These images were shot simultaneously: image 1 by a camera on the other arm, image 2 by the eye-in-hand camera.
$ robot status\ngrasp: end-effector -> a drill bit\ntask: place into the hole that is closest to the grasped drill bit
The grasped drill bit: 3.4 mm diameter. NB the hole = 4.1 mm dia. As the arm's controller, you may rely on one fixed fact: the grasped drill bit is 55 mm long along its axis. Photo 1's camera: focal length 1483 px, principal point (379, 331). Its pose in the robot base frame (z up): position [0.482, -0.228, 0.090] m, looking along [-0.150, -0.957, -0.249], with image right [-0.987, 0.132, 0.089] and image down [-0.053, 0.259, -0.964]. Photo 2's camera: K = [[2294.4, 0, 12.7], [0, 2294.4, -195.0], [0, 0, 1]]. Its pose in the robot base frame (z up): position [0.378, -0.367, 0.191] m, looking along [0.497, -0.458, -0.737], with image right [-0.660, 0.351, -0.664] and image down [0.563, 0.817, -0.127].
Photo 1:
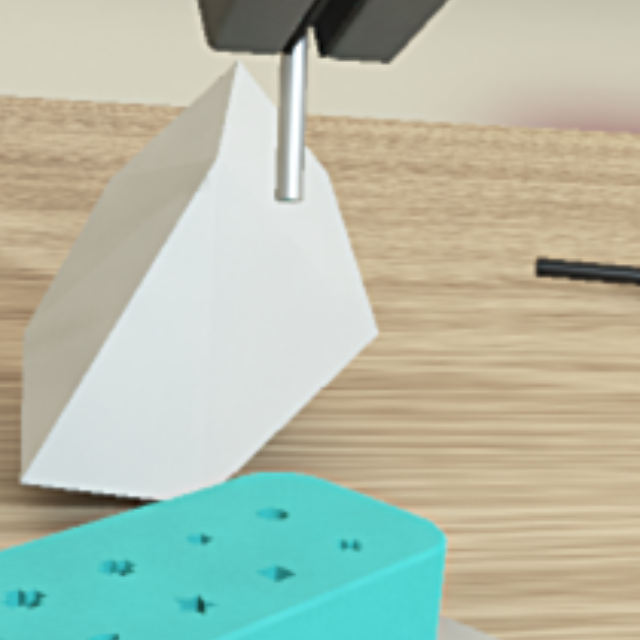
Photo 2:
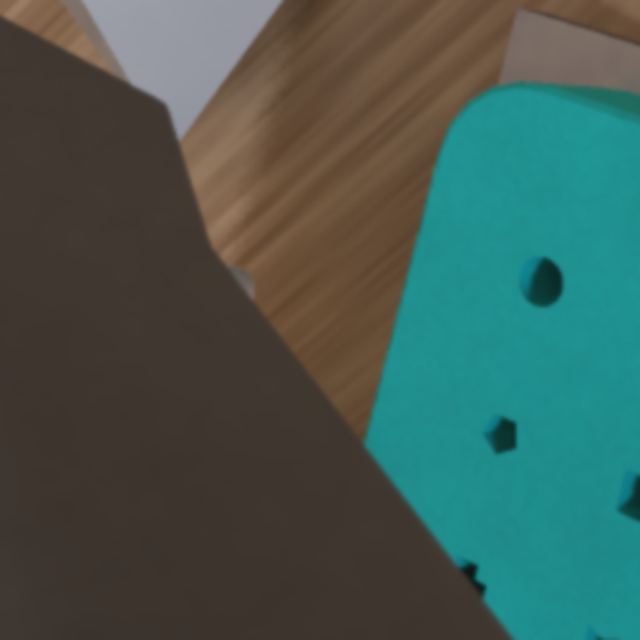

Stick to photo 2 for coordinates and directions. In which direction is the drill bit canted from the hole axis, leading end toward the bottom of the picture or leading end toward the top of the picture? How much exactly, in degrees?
Can't tell exactly from this view: somewhere between 8° up and 21° down. I'd look again from closer, or from another side.

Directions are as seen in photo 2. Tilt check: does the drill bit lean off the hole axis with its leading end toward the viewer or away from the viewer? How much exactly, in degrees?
Can't tell exactly from this view: probably between 17° toward and 12° away. A closer look or another angle would help.

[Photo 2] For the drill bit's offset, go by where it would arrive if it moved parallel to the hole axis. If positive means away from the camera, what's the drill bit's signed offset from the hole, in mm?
+1.1 mm

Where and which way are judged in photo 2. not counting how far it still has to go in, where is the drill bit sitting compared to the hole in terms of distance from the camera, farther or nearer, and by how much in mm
farther, 1.1 mm
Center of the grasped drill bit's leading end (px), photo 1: (288, 202)
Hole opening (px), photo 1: (272, 514)
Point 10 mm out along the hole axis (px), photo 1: (278, 440)
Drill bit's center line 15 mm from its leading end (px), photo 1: (293, 78)
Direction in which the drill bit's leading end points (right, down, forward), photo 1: [-0.04, 1.00, 0.01]
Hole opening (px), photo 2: (540, 281)
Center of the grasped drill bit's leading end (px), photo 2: (239, 294)
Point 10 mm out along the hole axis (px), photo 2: (478, 285)
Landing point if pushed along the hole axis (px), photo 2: (529, 280)
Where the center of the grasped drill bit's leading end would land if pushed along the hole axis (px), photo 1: (265, 512)

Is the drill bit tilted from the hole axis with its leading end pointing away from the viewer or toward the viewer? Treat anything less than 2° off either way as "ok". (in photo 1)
Toward

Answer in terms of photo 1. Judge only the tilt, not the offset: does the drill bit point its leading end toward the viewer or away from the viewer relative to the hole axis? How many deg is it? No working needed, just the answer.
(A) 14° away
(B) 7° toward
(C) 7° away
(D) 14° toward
D
